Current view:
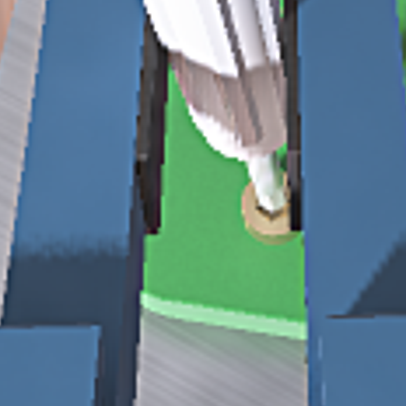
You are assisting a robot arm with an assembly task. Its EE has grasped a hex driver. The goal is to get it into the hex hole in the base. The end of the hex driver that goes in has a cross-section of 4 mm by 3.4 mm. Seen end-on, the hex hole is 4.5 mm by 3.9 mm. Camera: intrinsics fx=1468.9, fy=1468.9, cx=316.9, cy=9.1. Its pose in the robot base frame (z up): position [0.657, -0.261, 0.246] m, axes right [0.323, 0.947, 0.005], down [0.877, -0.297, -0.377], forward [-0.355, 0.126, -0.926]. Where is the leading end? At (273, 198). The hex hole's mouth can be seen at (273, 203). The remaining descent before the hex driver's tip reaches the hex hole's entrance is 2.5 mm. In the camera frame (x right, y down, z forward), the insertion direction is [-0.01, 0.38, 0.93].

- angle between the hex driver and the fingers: 66°
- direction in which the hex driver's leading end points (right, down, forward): [0.04, 0.36, 0.93]
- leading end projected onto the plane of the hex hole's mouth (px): (273, 202)
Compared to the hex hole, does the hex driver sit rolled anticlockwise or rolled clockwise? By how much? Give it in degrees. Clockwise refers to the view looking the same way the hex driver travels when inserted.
Unclear from this view: probably between 5° anticlockwise and 35° anticlockwise. I'd look again from closer, or from another side.
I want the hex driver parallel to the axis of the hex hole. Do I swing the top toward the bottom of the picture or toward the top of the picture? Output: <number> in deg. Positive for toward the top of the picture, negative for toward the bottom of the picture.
1
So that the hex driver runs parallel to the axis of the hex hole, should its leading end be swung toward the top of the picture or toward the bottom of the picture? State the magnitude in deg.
1° down
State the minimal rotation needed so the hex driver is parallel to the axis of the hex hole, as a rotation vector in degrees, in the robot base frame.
[-3, 0, 0]
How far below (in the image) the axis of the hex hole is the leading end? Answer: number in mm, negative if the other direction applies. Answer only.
-0.1
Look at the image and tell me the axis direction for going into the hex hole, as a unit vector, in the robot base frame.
[0.00, 0.00, -1.00]
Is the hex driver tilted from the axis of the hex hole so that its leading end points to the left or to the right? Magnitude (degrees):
3° right
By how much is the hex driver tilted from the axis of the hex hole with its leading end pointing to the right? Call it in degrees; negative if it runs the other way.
3
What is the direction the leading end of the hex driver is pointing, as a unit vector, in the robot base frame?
[0.00, 0.05, -1.00]
